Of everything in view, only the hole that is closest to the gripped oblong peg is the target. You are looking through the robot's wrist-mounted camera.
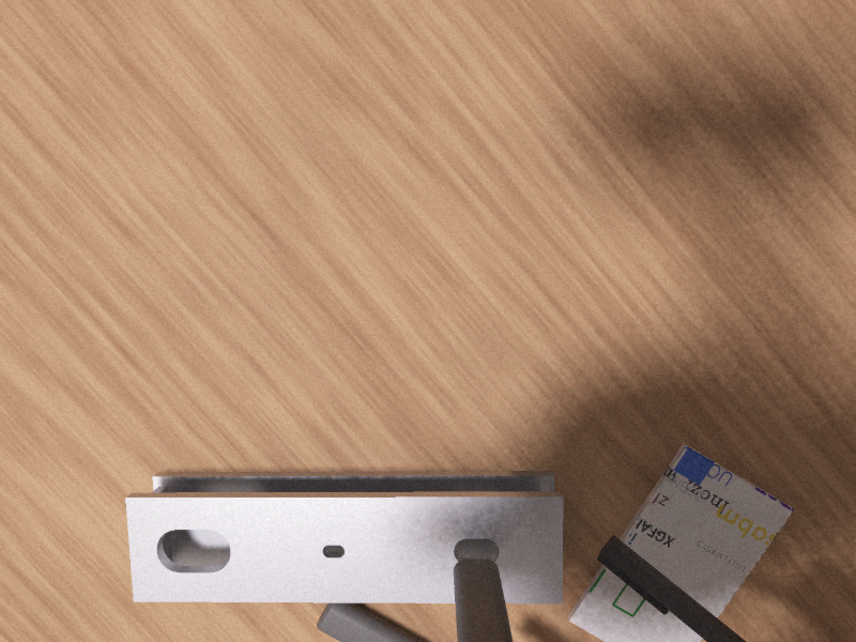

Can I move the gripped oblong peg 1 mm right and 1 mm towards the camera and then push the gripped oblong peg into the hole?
Not yet. Tilt the gripped oblong peg's back end 2° left, pivoting on its leading end. Then make that move, and guide it straight in.
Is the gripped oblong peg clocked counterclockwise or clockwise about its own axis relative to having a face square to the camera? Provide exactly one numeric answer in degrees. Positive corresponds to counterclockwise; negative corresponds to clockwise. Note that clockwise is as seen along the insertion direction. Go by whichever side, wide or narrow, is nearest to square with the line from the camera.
-6
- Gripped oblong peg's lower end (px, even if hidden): (475, 570)
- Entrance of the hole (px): (476, 551)
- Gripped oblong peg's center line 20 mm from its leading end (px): (480, 607)
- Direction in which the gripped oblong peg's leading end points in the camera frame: [0.01, -0.13, 0.99]
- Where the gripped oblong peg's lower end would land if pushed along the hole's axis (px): (474, 553)
